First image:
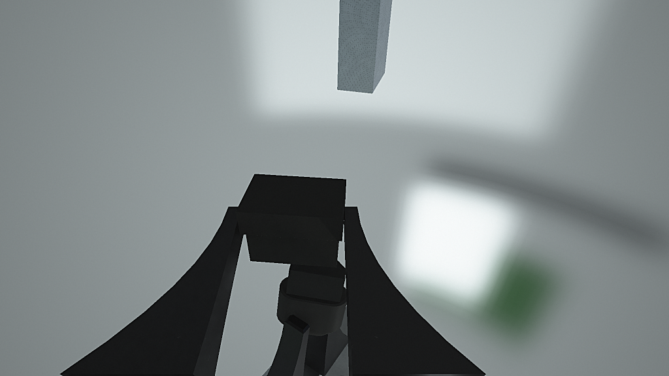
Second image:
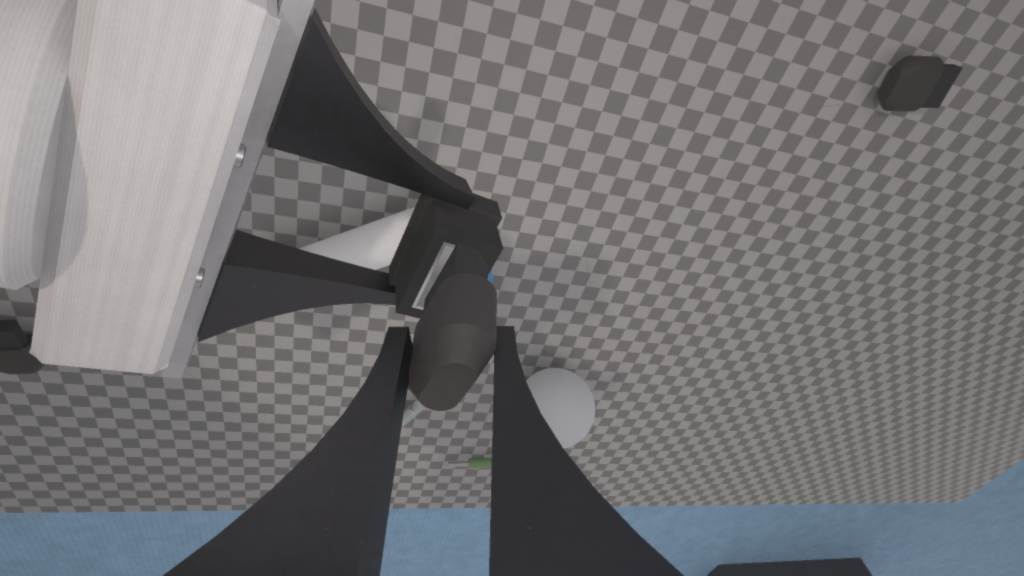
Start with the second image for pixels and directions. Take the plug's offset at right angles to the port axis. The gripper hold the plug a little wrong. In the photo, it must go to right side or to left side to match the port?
Left side
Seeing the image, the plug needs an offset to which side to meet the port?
The left
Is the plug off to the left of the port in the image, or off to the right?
It's off to the right.
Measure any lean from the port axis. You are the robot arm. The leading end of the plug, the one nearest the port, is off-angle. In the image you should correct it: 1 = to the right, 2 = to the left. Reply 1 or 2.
2
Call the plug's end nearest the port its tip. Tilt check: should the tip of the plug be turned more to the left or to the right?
left
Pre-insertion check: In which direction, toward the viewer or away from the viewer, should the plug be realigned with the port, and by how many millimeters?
Away from the viewer, 8 mm
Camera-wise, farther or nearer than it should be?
Nearer
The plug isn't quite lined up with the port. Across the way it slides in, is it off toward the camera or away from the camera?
toward
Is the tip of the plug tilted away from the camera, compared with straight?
No
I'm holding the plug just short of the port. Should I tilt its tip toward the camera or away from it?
Away from the camera.
